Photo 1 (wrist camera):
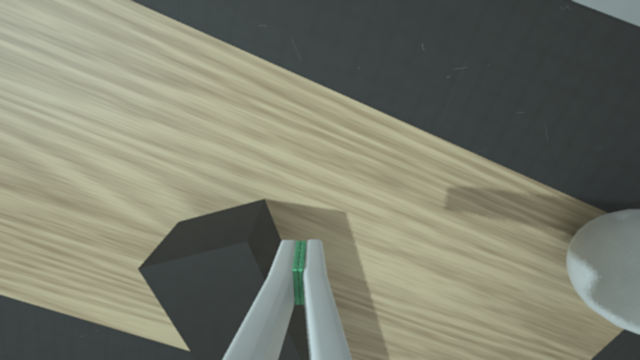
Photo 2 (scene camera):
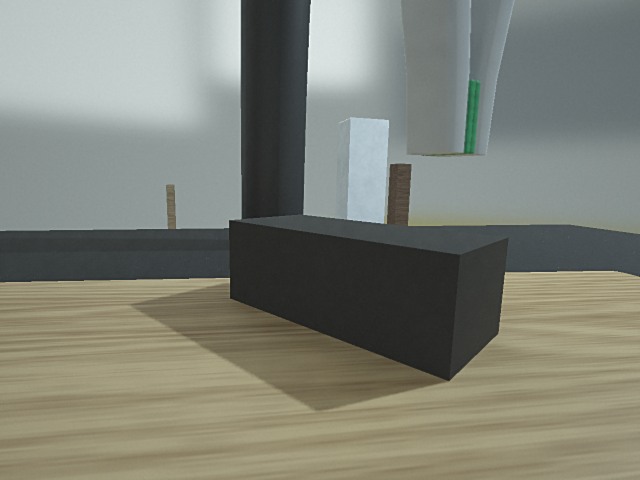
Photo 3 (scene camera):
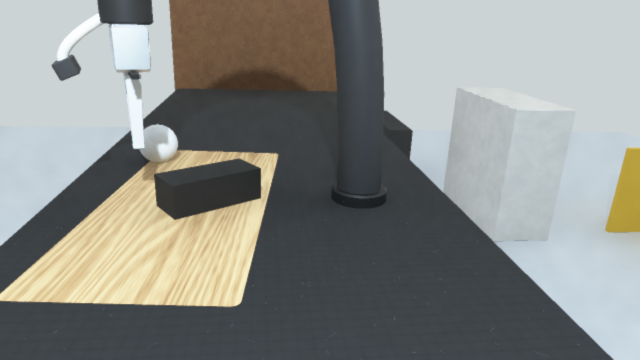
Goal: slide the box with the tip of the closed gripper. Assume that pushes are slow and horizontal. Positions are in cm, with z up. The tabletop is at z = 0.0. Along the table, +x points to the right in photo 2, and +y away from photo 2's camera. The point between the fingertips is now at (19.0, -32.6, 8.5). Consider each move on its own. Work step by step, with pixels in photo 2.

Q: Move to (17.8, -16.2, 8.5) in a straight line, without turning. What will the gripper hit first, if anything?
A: Path of the gripper's tip: (445, 154) to (351, 169)
Height above the table: 8.5 cm to 8.5 cm
Nothing is in the way.
Answer: Nothing

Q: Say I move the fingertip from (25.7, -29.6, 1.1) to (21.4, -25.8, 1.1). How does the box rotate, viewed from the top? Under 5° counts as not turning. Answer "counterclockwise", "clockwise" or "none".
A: Center of mass: (351, 271)
Path: (578, 358) to (435, 319)
The line of the push goes through the center of mass.
That leaves almost no lever to turn it.
Answer: none
